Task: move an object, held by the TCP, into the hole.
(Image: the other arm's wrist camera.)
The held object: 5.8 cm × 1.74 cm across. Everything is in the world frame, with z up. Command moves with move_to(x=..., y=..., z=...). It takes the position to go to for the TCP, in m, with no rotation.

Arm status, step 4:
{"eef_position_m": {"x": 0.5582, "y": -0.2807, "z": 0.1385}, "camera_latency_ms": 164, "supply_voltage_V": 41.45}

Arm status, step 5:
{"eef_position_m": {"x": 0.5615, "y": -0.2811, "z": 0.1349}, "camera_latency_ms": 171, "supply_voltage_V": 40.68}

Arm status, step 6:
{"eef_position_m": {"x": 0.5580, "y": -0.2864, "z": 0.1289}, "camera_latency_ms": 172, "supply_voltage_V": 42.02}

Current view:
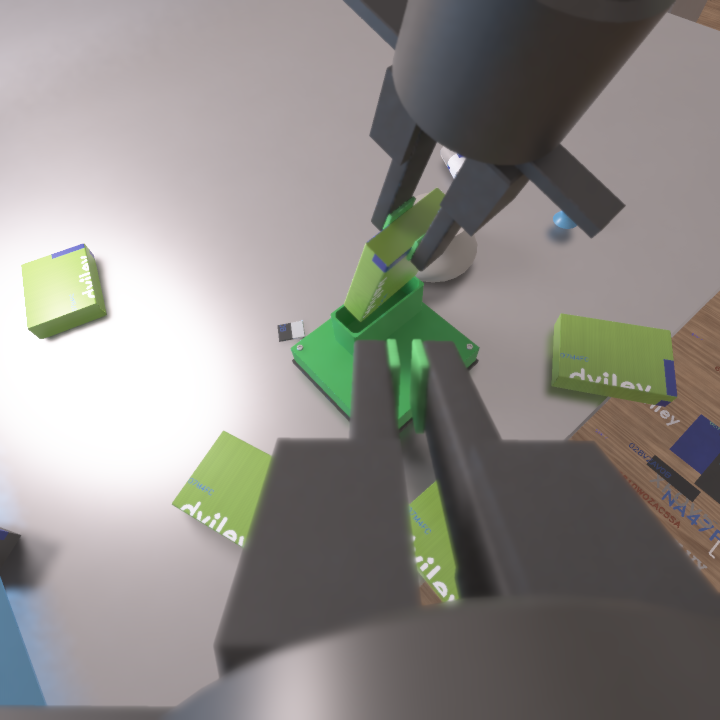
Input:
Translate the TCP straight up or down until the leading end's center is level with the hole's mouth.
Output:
move_to(x=0.5580, y=-0.2864, z=0.1188)
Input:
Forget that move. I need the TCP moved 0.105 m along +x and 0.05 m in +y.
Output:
move_to(x=0.6630, y=-0.2364, z=0.1289)
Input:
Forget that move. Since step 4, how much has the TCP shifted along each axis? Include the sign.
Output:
{"x": -0.0002, "y": -0.0057, "z": -0.0096}
